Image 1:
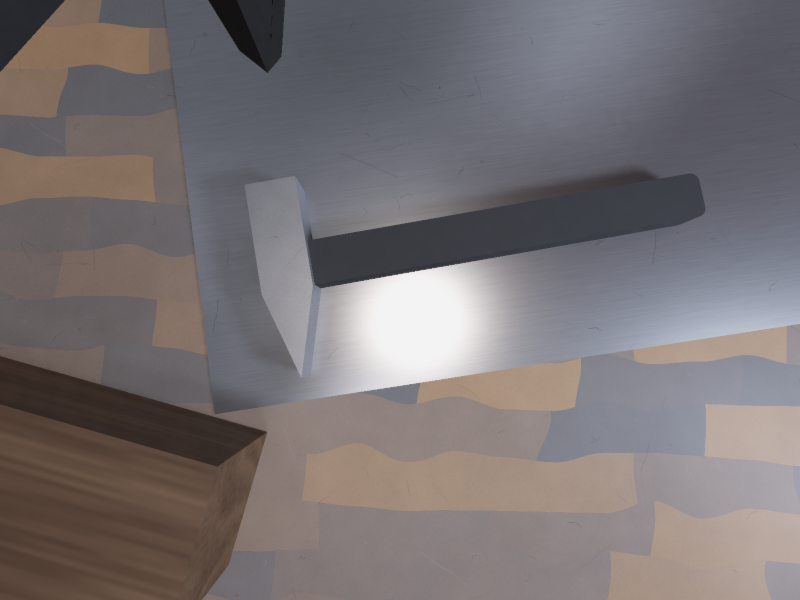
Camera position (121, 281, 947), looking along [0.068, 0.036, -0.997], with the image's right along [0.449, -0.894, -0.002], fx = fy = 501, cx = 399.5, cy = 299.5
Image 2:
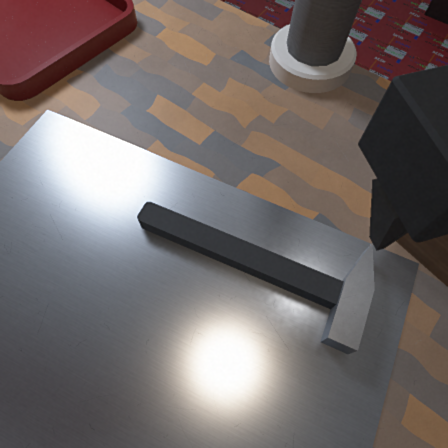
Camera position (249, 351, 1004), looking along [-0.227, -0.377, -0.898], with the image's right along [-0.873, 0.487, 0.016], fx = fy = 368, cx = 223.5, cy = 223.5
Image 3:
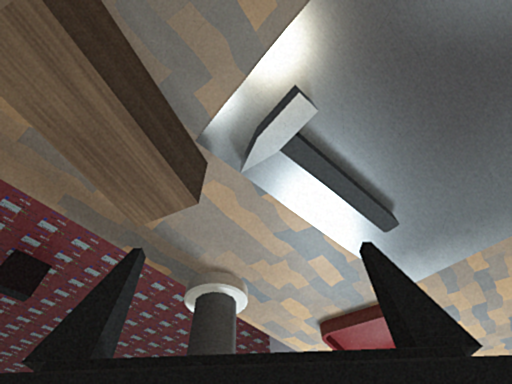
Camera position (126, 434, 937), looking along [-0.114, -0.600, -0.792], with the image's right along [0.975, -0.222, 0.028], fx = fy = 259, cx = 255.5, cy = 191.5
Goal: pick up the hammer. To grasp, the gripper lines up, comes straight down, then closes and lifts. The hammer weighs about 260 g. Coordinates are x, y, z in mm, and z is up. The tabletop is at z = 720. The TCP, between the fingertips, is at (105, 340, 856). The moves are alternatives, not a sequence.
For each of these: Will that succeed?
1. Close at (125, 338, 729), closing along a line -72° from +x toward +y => Yes.
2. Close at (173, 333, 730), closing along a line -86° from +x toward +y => No.
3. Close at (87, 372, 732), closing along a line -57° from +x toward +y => No.
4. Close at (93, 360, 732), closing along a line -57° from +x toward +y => Yes.
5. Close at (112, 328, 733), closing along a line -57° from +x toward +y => Yes.
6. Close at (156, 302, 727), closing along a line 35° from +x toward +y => Yes.
